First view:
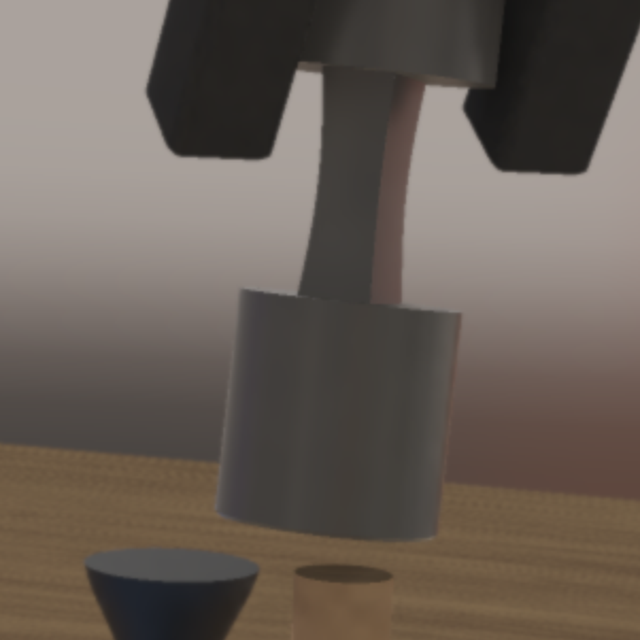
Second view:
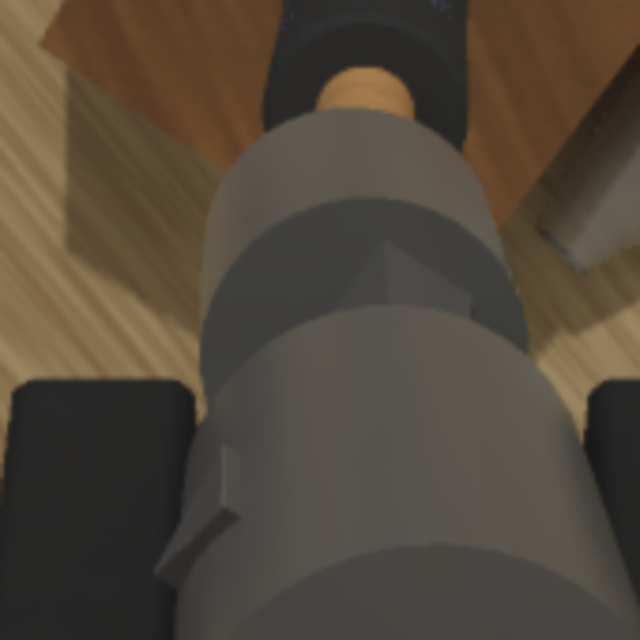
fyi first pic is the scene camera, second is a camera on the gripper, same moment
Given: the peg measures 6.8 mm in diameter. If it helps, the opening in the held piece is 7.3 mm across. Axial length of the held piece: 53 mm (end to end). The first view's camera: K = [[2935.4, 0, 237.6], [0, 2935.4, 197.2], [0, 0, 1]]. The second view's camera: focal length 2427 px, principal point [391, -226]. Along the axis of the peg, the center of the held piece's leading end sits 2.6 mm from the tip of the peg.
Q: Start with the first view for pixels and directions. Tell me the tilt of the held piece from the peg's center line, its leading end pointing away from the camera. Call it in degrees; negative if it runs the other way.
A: -3.9
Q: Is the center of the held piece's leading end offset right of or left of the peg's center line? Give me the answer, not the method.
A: Left
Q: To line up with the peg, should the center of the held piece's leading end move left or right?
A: Right
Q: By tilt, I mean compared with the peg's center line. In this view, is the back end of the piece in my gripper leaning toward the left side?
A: No
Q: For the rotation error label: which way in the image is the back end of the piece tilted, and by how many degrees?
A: Right, 3.7°
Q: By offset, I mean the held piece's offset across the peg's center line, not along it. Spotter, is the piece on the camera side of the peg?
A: No
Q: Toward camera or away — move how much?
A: 4.0 mm toward the camera.
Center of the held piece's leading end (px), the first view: [325, 525]
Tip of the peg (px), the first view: [343, 573]
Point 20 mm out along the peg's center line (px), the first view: [357, 281]
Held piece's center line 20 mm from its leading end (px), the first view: [357, 239]
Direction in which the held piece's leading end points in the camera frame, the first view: [-0.11, 0.99, 0.00]
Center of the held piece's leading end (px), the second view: [349, 246]
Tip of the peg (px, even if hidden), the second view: [347, 303]
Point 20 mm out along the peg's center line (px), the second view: [331, 469]
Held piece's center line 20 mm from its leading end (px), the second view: [370, 391]
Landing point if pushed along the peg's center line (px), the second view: [350, 229]
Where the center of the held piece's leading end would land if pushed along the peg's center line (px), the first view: [324, 561]
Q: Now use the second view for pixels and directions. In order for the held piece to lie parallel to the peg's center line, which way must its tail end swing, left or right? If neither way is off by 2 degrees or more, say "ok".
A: Left
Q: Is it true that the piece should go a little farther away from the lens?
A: Yes
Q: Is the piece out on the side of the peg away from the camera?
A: No
